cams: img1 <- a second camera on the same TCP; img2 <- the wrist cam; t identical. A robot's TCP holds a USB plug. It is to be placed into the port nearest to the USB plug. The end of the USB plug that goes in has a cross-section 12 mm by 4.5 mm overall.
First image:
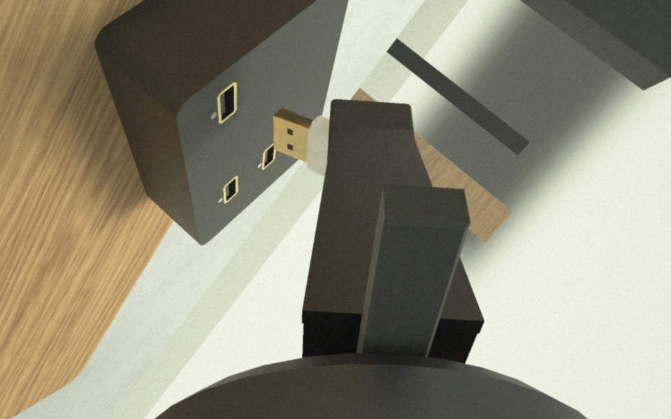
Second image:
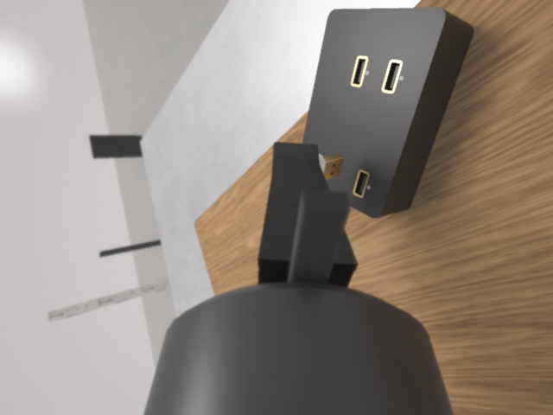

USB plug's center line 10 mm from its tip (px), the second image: (323, 168)
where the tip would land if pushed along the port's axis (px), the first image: (248, 104)
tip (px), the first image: (277, 128)
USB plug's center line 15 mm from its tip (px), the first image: (323, 146)
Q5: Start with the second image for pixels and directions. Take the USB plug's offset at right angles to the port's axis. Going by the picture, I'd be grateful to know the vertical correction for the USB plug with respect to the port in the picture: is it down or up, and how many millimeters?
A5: Down, 11.3 mm
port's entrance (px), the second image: (360, 183)
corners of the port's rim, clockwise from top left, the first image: (219, 95), (233, 84), (234, 110), (221, 121)
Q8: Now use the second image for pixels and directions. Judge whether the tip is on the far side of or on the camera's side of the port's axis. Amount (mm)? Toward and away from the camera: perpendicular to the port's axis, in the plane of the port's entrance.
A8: far side, 3.7 mm
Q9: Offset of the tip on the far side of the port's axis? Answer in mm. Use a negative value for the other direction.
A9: 3.7
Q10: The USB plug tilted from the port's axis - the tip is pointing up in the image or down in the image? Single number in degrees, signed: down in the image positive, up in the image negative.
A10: -8
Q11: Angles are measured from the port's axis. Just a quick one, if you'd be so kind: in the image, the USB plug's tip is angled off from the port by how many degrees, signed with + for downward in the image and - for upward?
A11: -8°
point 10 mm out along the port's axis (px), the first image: (254, 126)
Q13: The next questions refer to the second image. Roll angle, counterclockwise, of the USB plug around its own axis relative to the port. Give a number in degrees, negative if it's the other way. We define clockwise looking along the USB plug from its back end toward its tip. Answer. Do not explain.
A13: -15
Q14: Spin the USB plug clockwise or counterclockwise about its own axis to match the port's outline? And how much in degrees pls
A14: counterclockwise, 15°
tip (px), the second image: (339, 164)
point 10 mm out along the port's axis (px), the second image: (349, 185)
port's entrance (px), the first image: (227, 103)
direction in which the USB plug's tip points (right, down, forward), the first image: [-0.87, -0.38, 0.31]
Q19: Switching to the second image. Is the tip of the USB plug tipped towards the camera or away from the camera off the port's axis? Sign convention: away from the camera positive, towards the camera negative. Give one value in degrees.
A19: -17
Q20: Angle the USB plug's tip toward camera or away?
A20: away
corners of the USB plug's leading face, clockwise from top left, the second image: (339, 152), (344, 157), (339, 175), (335, 170)
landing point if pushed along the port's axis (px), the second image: (353, 163)
